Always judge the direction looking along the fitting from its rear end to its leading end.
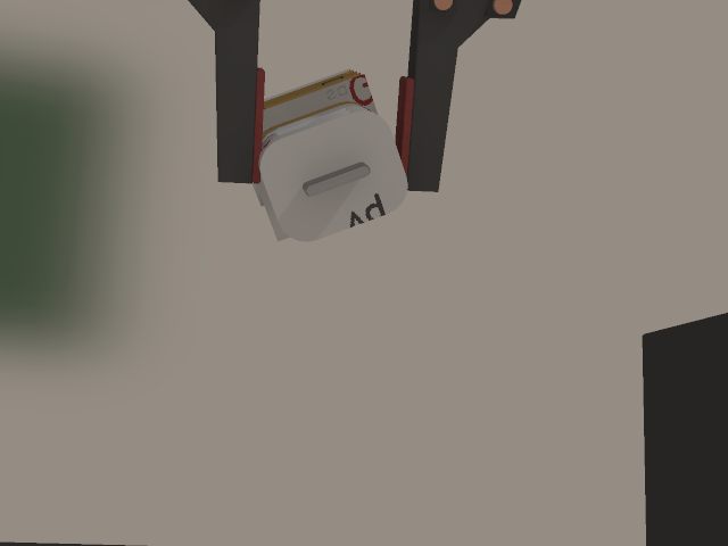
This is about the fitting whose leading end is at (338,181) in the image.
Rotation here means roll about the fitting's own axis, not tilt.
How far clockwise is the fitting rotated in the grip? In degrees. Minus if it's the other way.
23
